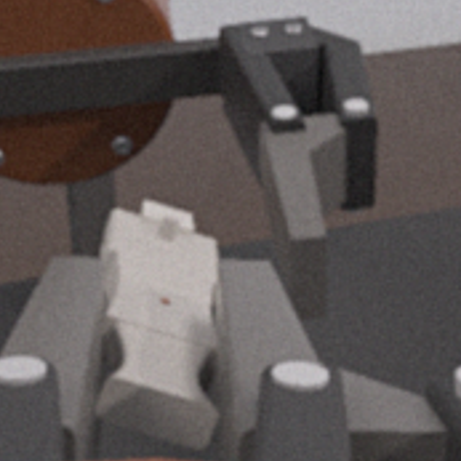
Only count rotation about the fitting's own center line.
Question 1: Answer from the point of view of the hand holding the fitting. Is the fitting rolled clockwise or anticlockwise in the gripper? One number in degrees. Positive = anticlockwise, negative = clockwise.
-17.1

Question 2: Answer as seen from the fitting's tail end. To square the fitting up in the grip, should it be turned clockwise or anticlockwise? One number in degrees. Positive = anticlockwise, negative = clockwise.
17.1

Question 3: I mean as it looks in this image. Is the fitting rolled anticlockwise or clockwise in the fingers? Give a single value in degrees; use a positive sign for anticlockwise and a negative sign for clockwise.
-17.1
